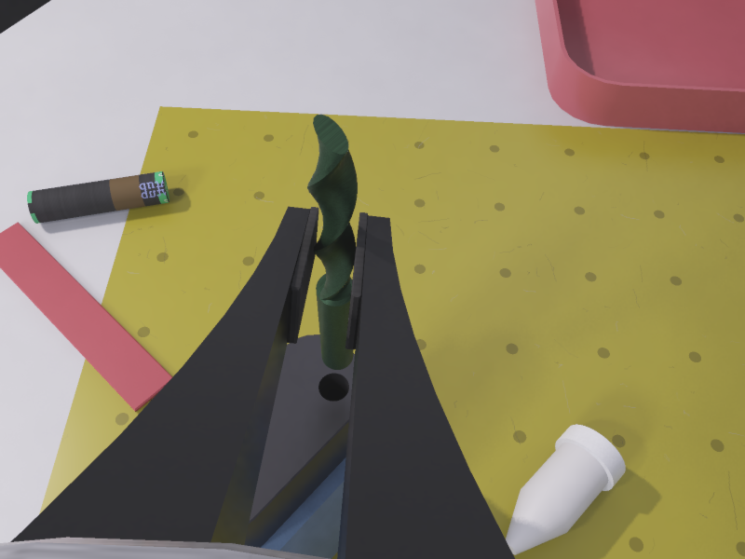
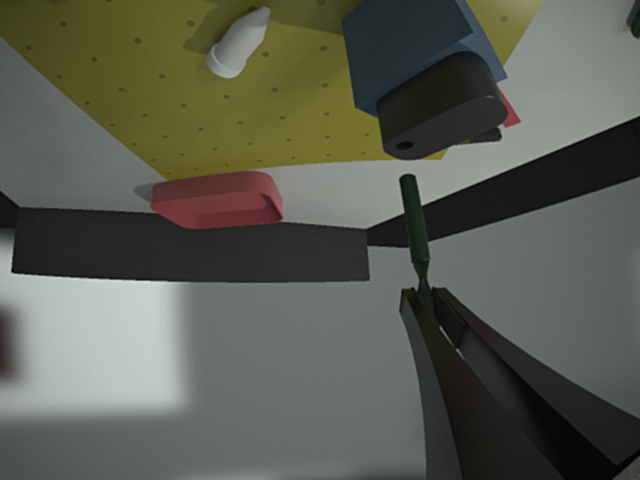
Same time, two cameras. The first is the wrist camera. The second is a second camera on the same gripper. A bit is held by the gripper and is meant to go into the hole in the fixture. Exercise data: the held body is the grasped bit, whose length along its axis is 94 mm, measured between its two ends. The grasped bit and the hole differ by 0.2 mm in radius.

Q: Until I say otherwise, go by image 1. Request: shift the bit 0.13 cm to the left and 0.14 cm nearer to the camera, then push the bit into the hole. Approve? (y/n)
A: No. Tilt the bit's tail end 6.9° further from the camera, pivoting on its leading end. Then make that move, and guide it straight in.
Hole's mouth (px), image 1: (333, 387)
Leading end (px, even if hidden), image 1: (337, 356)
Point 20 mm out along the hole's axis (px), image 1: (332, 354)
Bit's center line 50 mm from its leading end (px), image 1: (334, 270)
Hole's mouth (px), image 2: (404, 145)
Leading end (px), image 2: (407, 177)
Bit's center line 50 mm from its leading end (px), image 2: (423, 280)
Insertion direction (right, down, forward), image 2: [-0.06, -0.98, 0.19]
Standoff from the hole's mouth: 1.65 cm
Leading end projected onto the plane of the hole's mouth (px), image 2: (401, 147)
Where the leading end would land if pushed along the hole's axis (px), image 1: (338, 382)
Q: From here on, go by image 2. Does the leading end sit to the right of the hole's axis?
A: No
